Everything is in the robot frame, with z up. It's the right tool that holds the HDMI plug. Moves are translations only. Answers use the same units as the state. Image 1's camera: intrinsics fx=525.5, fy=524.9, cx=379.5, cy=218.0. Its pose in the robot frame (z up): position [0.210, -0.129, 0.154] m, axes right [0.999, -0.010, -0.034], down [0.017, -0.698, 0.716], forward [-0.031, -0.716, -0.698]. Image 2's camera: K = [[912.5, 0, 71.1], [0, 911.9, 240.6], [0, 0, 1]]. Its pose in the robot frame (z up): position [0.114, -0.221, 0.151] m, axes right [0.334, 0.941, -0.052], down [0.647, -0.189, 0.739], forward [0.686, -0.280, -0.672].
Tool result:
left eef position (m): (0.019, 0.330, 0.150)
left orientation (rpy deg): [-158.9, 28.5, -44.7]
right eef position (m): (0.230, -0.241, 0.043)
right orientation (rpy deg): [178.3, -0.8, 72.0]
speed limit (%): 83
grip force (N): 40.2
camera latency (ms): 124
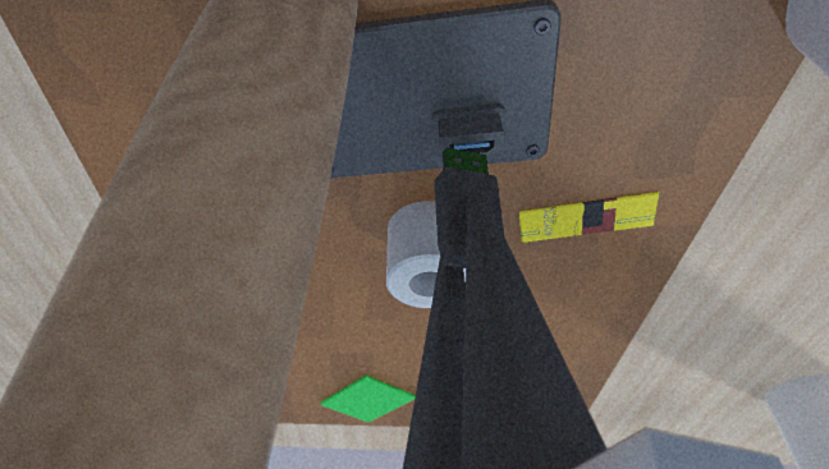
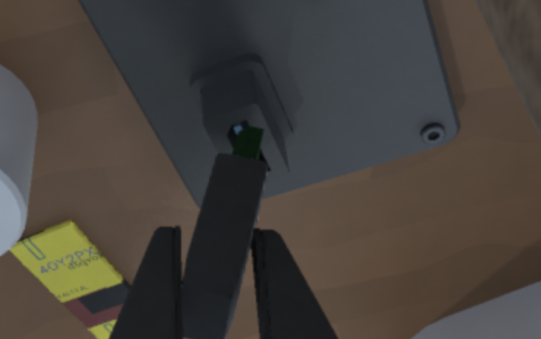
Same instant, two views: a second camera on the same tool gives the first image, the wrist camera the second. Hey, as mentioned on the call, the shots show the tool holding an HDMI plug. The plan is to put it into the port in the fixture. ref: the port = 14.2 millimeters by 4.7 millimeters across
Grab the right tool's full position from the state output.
(0.230, -0.241, 0.043)
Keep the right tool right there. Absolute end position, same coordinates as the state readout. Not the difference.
(0.230, -0.241, 0.043)
